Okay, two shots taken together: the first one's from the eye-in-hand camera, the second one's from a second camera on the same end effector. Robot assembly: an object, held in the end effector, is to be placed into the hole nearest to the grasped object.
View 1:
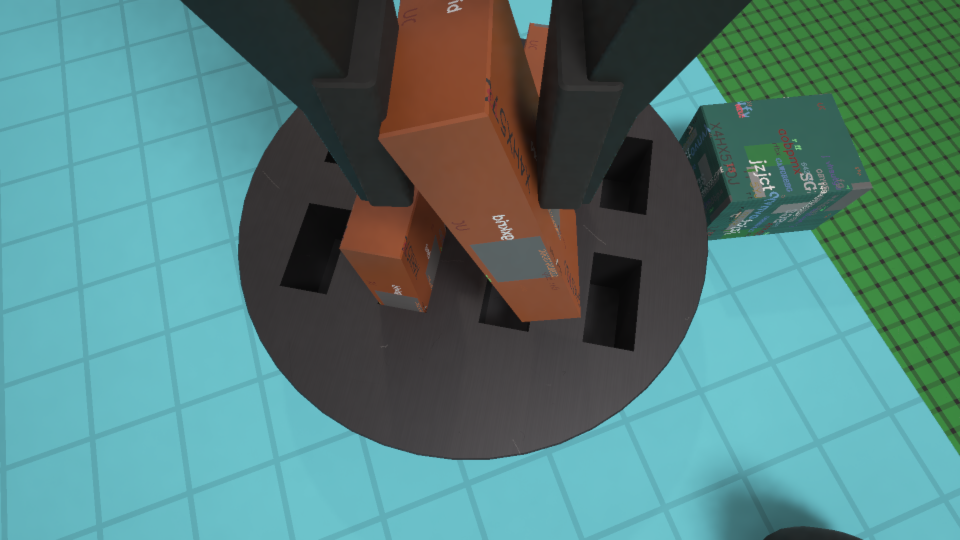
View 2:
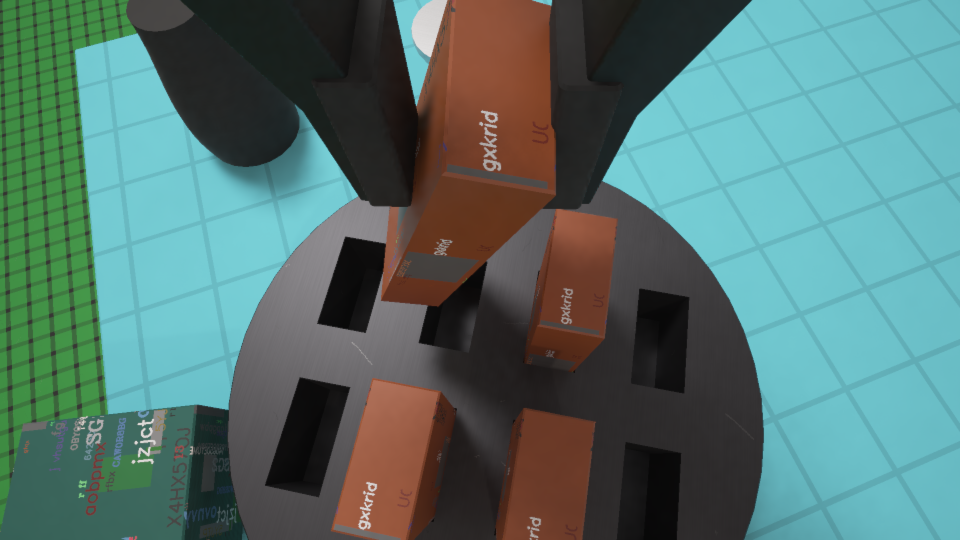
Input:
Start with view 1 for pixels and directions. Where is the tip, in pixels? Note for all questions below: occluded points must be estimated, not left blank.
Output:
[550, 267]
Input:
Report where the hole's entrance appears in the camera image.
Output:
[511, 281]
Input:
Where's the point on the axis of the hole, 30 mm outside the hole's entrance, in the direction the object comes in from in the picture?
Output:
[515, 249]
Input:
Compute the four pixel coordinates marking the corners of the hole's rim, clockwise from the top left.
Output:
[496, 235], [543, 243], [528, 332], [478, 322]
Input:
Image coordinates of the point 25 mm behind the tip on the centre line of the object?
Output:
[530, 227]
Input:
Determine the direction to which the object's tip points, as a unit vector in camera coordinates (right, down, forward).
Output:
[0.31, 0.41, 0.86]
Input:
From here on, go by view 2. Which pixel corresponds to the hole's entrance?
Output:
[454, 301]
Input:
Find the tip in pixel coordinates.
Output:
[413, 250]
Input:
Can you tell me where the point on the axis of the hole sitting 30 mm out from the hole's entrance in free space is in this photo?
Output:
[447, 272]
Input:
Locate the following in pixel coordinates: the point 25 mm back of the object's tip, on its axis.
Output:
[429, 221]
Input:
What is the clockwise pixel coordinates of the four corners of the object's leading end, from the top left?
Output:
[391, 196], [442, 204], [436, 305], [382, 299]
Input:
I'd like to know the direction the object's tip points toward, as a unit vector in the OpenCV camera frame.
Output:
[-0.30, 0.26, 0.92]
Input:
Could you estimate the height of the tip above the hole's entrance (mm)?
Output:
32
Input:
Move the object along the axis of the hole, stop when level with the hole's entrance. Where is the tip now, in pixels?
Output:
[426, 284]
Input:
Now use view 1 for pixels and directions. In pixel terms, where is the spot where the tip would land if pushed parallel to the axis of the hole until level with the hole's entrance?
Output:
[540, 298]
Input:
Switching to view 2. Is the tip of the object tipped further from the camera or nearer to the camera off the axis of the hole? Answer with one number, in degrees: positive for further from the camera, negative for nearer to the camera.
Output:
10
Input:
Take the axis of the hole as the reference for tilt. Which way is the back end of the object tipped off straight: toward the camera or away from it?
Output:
The back end is tipped toward the camera.
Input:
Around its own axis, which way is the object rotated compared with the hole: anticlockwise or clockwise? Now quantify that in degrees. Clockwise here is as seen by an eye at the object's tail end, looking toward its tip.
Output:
10 degrees anticlockwise
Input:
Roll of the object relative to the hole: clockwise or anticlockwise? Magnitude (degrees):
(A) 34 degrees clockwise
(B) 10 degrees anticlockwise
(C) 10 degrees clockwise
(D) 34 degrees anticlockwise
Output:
B
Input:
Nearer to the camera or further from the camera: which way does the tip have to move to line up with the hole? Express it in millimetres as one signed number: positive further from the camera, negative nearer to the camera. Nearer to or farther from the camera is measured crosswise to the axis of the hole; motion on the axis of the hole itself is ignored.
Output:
-9
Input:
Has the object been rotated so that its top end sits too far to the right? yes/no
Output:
yes
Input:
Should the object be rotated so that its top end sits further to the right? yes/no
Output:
no
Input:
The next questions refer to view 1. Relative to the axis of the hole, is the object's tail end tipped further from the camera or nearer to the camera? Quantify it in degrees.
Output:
1 degree further
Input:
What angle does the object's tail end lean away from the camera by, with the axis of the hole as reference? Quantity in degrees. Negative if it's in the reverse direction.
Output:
1
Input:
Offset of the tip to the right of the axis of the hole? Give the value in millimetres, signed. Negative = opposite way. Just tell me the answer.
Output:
11
